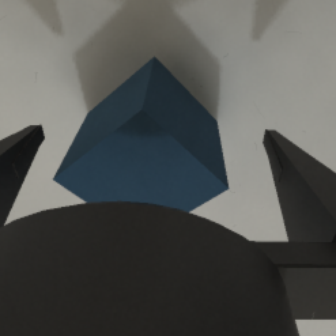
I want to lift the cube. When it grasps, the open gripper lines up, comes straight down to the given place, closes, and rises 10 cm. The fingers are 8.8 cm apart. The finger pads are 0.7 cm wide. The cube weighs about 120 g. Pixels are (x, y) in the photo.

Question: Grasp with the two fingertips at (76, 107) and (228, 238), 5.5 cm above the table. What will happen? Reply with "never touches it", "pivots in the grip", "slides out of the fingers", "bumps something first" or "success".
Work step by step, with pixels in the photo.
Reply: Way in: clear.
Between the pads: nothing. They close 0.4 cm short of it.
Answer: never touches it
